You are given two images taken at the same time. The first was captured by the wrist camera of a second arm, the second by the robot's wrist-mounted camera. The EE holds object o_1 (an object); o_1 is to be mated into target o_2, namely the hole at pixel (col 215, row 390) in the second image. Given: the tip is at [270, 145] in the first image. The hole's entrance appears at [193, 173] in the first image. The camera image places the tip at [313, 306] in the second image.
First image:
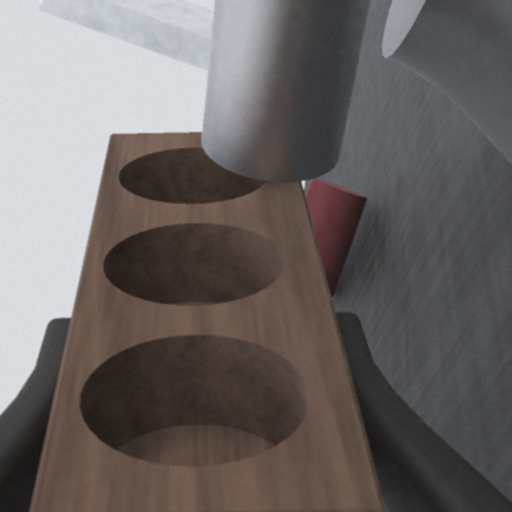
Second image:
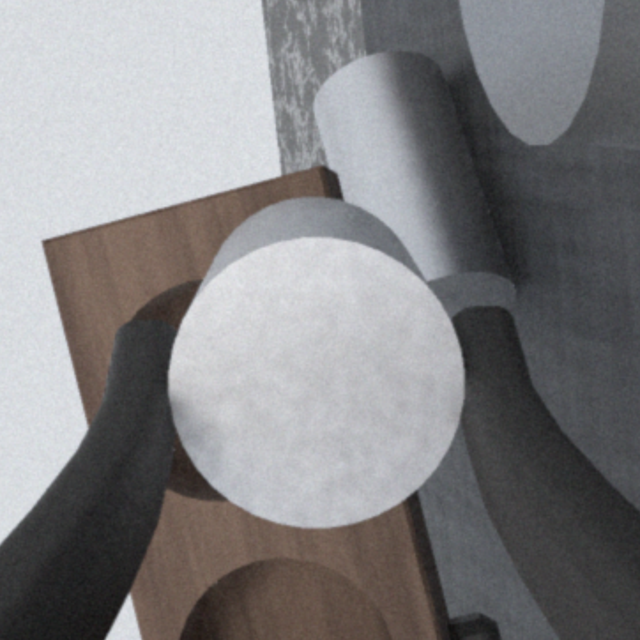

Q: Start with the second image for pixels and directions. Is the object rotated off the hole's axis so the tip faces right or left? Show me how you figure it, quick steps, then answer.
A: Tip at [313, 306]
50 mm back along its center line: [315, 368]
If it were straight, that would be at [254, 314]
The difference has a component of 60.6 px right
At about 8.85 px/mm, that's 60.6 / 8.85 = 6.8 mm
Its tail end leans asin(6.8 / 50) = 8° that way, so its tip points left
So: Left

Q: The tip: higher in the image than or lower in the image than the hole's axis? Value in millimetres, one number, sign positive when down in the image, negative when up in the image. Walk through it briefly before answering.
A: Tip at [313, 306], hole at [215, 390]
Gap along the axis ≈ 3.0 mm
Pushed straight in, it lands at [315, 305]
Its miss has a component of 84.9 px up in the image
Scale that way ≈ 6.86 px/mm
Offset = 84.9 / 6.86 = 12.4 mm
So: -12.4

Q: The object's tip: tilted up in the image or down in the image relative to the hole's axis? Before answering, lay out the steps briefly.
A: Tip at [313, 306]
50 mm back along its center line: [315, 368]
If it were straight, that would be at [254, 314]
The difference has a component of 54.6 px down in the image
At about 8.95 px/mm, that's 54.6 / 8.95 = 6.1 mm
Its tail end leans asin(6.1 / 50) = 7° that way, so its tip points up in the image
So: Up
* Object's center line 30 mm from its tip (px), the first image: [289, 16]
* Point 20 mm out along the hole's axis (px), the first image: [191, 84]
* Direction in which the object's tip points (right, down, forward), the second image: [0.01, -0.16, 0.99]
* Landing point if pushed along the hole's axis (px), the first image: [270, 158]
